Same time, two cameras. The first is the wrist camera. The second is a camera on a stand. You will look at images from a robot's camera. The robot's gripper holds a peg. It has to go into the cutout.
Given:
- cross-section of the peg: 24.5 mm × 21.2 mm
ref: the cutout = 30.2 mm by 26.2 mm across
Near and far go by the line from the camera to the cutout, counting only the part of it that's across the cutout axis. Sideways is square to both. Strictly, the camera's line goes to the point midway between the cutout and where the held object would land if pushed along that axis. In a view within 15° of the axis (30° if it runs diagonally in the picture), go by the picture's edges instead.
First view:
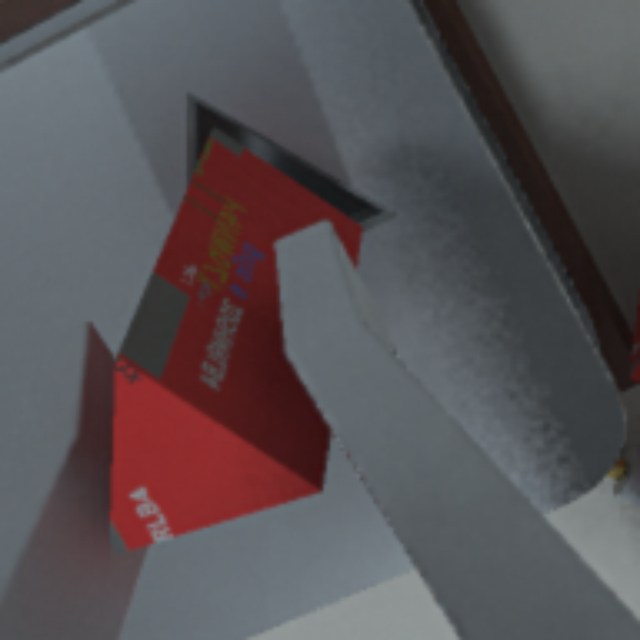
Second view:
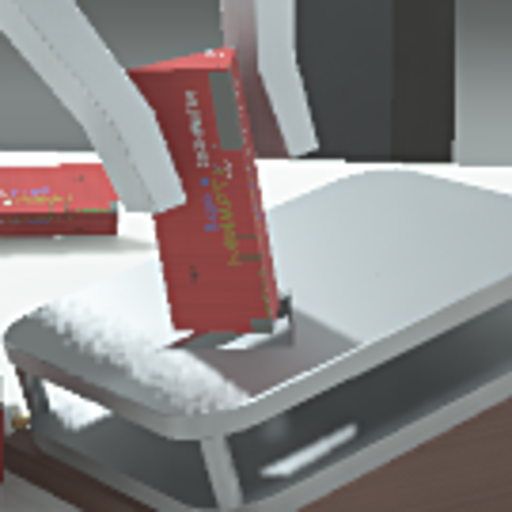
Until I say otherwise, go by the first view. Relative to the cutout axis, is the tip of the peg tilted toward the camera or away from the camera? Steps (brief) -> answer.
If it were straight, the peg would be seen about 23° from end-on
It's seen about 28° from end-on
Its back end leans 28 - 23 = 5° away from the camera, so its tip points toward the camera
Final answer: Toward

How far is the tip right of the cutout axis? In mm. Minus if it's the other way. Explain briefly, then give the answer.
Tip at (259, 214), cutout at (257, 209)
Gap along the axis ≈ 1.8 mm
Pushed straight in, it lands at (260, 209)
Its miss has a component of 3.0 px right
Scale that way ≈ 7.29 px/mm
Offset = 3.0 / 7.29 = 0.4 mm
Final answer: +0.4

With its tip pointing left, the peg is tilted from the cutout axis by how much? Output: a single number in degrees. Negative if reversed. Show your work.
Tip at (259, 214)
50 mm back along its center line: (192, 434)
If it were straight, that would be at (236, 405)
The difference has a component of 40.4 px left
At about 9.72 px/mm, that's 40.4 / 9.72 = 4.2 mm
Its back end leans asin(4.2 / 50) = 5° that way, so its tip points right
Final answer: -5

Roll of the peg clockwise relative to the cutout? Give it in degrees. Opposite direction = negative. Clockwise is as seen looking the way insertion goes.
+3
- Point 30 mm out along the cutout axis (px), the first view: (244, 309)
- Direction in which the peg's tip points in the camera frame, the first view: [0.16, -0.35, 0.92]
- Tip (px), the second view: (242, 320)
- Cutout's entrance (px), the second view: (246, 327)
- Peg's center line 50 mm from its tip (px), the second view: (201, 89)
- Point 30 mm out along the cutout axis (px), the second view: (208, 196)
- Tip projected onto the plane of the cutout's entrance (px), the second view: (244, 328)

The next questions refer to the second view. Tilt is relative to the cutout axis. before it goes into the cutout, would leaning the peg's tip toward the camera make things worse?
yes

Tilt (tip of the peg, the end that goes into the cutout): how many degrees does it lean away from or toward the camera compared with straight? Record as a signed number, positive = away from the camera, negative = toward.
-4°

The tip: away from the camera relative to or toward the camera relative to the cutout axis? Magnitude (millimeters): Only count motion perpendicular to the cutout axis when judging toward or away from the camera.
0.0 mm

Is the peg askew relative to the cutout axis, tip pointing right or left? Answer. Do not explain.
Left

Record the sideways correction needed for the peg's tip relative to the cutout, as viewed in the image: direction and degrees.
Right, 6°
